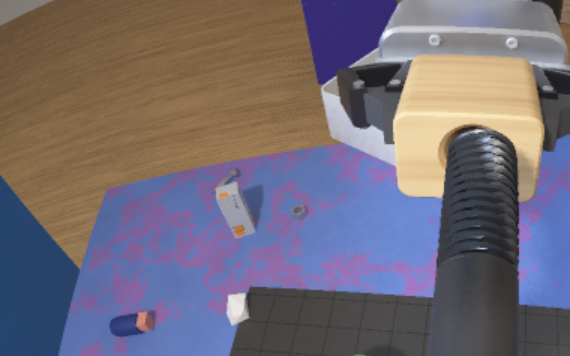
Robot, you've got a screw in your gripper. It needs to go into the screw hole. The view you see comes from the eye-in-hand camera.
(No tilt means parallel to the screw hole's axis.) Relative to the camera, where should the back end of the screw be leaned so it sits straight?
Toward the camera
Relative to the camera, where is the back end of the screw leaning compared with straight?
Away from the camera
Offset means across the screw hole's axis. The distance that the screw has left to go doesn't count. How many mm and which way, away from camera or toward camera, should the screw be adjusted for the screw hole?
19 mm away from the camera.
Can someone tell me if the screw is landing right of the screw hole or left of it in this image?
It's landing right of it.
